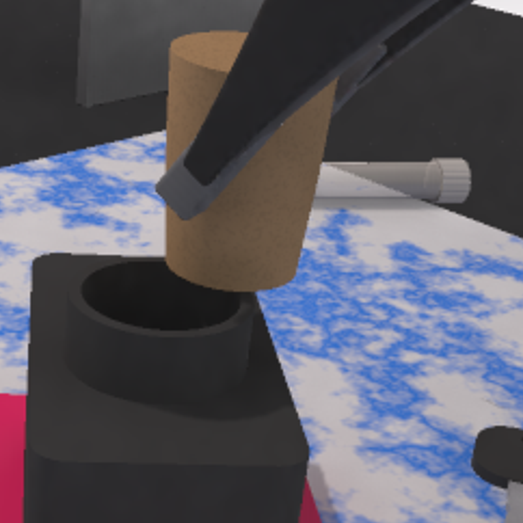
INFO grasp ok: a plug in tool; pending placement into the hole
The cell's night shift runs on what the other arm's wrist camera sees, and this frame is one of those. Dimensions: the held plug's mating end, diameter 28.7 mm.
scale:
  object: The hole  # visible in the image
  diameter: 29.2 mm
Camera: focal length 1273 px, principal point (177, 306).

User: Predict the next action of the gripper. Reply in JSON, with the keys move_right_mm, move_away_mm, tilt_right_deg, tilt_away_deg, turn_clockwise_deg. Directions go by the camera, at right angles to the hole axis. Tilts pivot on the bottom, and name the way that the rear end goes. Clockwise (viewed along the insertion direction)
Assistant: {"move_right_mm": -12.3, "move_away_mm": -14.7, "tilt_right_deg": 0, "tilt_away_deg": 0, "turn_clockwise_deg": 0}
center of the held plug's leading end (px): (230, 263)
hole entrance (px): (161, 293)
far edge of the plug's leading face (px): (232, 238)
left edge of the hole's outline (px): (81, 285)
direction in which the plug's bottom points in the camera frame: [-0.09, 0.90, 0.43]
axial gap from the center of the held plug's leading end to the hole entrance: 1 mm
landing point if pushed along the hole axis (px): (230, 268)
